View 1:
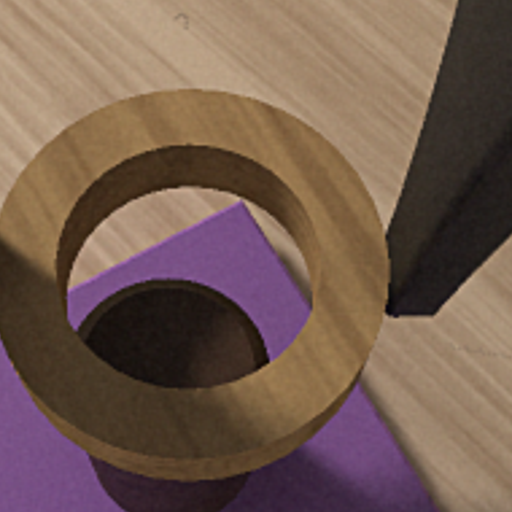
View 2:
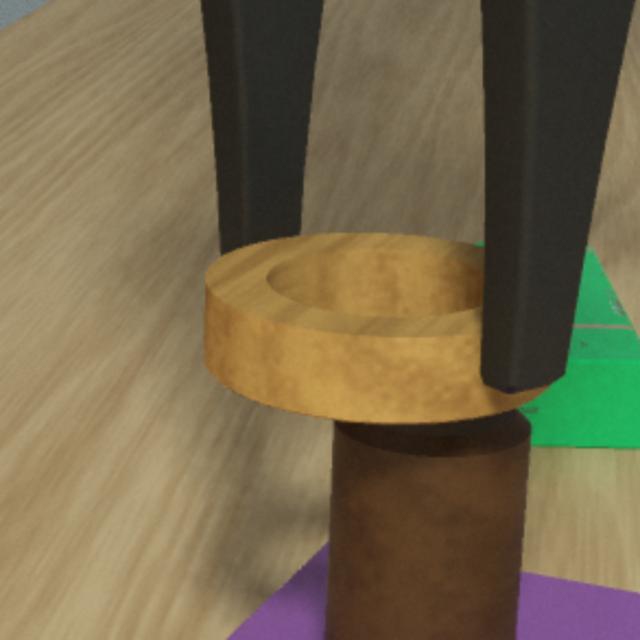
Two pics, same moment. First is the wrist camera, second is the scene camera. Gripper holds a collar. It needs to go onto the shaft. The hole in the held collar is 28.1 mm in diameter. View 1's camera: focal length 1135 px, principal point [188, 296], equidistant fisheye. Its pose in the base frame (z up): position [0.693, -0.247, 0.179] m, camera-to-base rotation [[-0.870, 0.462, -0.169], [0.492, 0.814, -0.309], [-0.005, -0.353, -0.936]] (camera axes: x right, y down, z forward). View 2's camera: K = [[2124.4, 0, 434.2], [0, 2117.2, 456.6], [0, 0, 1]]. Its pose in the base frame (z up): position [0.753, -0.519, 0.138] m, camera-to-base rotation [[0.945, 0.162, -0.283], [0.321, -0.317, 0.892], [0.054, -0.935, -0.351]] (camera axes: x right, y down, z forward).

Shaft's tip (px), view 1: [166, 369]
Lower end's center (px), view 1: [189, 297]
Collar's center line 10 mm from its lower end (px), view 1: [188, 262]
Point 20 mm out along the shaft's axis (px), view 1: [162, 311]
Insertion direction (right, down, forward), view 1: [0.01, 0.35, 0.94]
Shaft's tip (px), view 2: [433, 406]
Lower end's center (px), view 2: [380, 362]
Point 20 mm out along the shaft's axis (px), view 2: [442, 250]
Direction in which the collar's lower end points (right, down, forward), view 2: [-0.05, 0.93, 0.37]
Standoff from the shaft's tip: 6.2 mm
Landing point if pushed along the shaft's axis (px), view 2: [378, 410]
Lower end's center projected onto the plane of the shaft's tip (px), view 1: [189, 315]

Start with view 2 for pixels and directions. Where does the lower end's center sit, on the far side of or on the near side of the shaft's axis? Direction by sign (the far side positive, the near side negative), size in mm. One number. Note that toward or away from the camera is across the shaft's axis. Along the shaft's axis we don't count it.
-2.5

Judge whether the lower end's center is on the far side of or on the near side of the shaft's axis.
Near side

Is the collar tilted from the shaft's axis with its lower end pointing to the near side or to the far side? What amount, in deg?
Far side, 0.9°
